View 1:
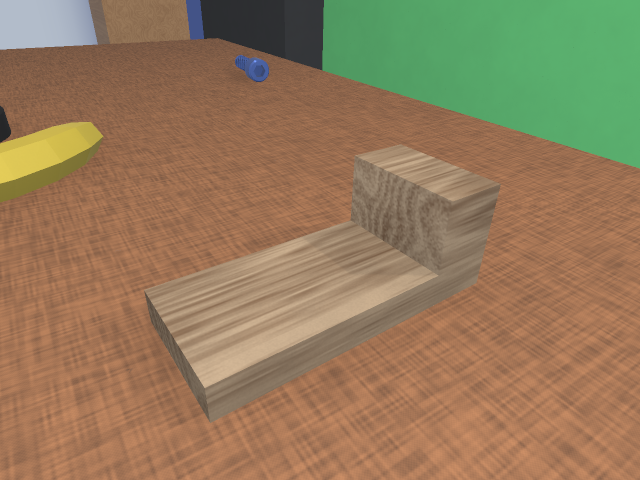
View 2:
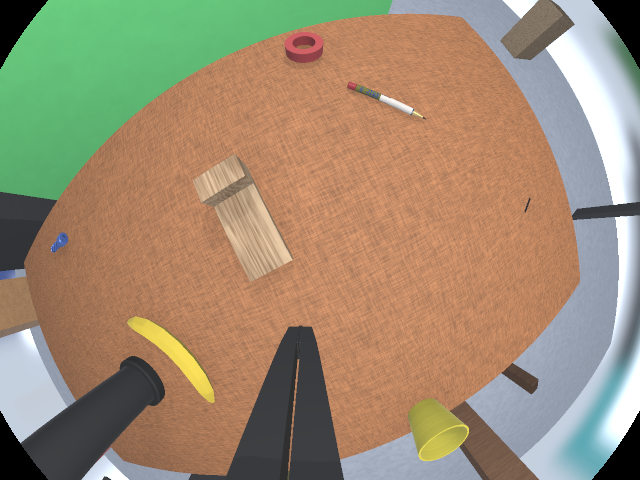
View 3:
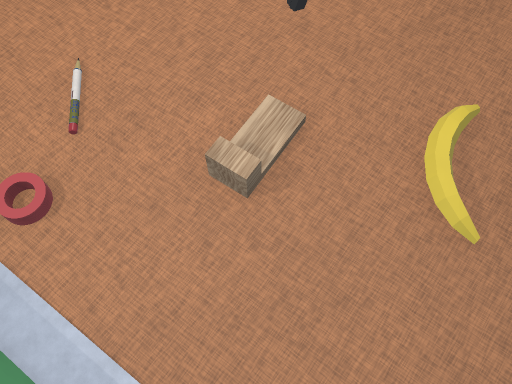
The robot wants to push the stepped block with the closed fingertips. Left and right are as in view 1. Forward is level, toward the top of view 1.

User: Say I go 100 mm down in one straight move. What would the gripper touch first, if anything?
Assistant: Nothing
